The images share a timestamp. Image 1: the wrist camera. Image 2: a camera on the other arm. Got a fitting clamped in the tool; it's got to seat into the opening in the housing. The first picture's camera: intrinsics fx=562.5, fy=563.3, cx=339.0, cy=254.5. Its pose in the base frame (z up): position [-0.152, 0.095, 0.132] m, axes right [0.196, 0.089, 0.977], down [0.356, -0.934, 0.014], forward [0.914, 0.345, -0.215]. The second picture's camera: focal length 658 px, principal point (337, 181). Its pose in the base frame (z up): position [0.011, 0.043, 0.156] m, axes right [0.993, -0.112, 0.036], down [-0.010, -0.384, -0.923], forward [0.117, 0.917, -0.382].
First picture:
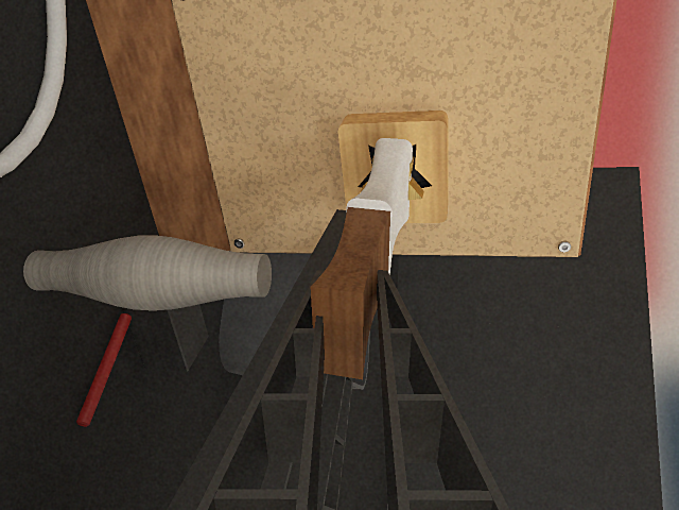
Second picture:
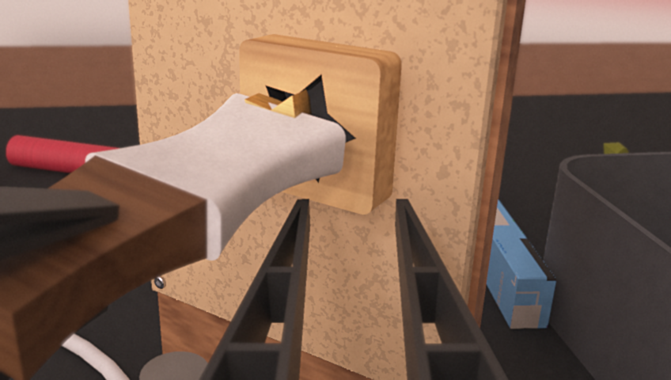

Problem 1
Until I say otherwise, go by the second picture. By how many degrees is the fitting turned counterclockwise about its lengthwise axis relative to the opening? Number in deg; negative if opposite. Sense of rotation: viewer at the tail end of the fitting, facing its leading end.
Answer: -5
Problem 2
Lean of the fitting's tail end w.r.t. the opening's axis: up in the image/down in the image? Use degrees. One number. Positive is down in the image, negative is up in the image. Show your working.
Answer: Leading end at (299, 124)
50 mm back along its center line: (143, 208)
If it were straight, that would be at (138, 195)
The difference has a component of 14.5 px down in the image
At about 5.79 px/mm, that's 14.5 / 5.79 = 2.5 mm
Its tail end leans asin(2.5 / 50) = 3° that way, so its leading end points up in the image
=> 3
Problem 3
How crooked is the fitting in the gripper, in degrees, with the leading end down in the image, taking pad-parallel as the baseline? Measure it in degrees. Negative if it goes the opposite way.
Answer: -13
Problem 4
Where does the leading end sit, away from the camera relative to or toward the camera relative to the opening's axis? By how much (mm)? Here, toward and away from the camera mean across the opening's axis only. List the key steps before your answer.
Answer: The second picture: leading end at (299, 124), opening at (304, 126)
The first picture: leading end at (395, 174), opening at (393, 175)
Let g be the gap along the axis, d the offset away from the second picture's camera, and s the offset downward in the second picture
s ≈ -0.9 mm
In the second picture it looks 1.0 mm out along the axis: 0.6 g + 0.8 d = 1.0
In the first picture it looks -0.3 mm out along the axis: 0.42 g - 0.62 d + 0.66 s = -0.3
Solving: g = 1.2 mm, d = 0.3 mm
=> Away, 0.3 mm
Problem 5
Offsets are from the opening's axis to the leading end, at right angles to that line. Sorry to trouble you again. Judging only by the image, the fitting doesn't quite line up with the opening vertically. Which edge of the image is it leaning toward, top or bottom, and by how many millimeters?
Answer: Top, 0.9 mm
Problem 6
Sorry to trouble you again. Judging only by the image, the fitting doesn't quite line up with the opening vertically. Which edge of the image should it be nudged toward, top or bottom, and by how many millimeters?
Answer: Bottom, 0.9 mm
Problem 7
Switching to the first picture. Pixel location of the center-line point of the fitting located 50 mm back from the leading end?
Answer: (367, 252)
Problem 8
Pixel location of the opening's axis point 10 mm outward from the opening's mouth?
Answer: (390, 187)
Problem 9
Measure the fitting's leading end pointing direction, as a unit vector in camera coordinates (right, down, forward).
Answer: [0.23, -0.54, 0.81]
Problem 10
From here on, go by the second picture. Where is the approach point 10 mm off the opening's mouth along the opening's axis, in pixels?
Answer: (279, 137)
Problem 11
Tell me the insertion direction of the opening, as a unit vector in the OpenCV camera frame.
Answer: [0.51, -0.31, 0.80]
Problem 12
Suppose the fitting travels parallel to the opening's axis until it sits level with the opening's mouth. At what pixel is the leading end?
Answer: (301, 123)
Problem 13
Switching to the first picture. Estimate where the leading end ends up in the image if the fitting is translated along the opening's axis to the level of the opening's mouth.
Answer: (395, 173)
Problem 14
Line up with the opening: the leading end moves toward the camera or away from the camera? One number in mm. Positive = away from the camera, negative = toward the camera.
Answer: 0.9
